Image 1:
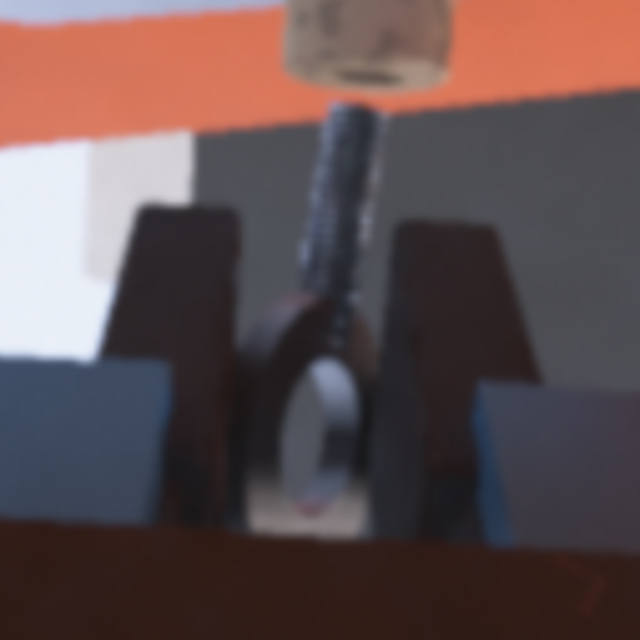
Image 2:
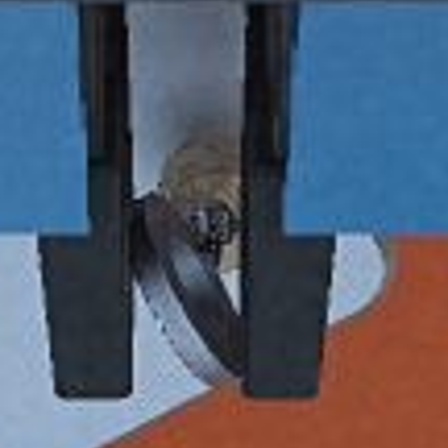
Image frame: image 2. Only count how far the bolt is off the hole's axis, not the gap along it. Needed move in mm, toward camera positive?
-1.0 mm

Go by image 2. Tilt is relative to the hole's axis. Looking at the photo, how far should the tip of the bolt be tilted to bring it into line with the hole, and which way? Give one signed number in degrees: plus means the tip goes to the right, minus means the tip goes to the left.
-6°

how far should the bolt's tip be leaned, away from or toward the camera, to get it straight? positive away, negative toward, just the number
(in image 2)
-7°

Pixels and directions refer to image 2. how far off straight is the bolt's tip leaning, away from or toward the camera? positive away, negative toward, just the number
+7°
